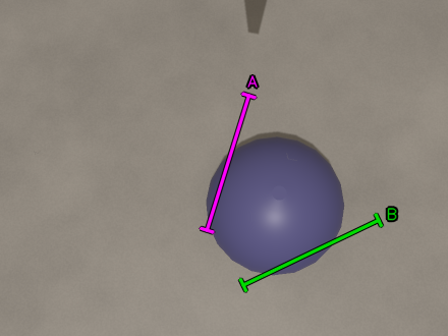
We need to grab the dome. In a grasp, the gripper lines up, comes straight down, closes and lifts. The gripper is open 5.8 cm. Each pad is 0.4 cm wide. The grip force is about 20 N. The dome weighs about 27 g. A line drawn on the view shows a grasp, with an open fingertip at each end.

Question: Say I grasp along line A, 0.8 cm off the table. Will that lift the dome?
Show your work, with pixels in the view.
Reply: Open fingertips: [206, 230] and [248, 95]
Way in: clear.
The fingers overlap it by 1.1 cm from their tips.
They only catch its edge, so the first finger pushes it aside.
Answer: No
